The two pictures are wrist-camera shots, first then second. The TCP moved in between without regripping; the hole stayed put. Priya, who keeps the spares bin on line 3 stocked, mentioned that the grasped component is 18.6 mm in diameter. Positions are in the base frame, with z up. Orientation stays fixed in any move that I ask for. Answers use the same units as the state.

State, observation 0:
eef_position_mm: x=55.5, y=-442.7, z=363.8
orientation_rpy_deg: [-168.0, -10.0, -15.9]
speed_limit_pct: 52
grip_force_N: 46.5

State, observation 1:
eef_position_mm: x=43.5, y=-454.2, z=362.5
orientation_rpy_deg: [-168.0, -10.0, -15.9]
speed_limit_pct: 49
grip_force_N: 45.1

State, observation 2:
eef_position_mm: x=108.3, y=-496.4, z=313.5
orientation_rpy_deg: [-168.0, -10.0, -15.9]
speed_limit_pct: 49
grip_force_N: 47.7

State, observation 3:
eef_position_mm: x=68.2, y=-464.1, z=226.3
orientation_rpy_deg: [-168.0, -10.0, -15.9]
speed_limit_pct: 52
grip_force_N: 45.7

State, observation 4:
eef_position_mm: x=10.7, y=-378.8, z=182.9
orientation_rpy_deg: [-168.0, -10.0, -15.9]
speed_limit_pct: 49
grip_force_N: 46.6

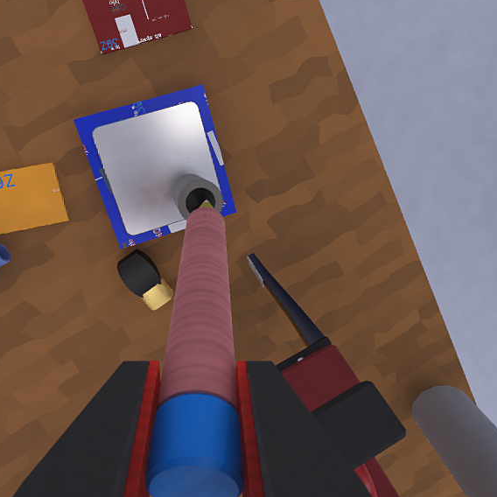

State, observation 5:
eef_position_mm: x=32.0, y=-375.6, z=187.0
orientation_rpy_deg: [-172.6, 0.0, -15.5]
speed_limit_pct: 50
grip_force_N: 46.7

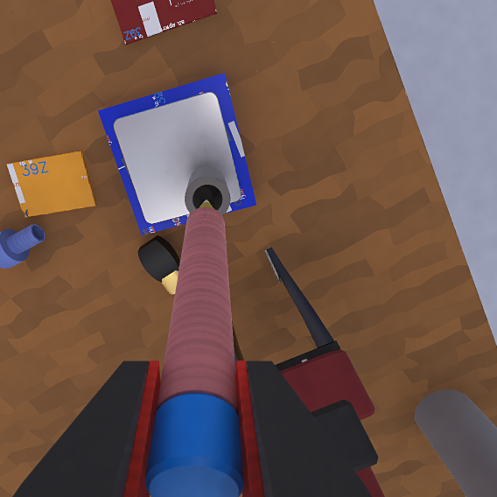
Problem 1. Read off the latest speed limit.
50%

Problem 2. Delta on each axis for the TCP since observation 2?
x=-76.3, y=120.8, z=-126.5
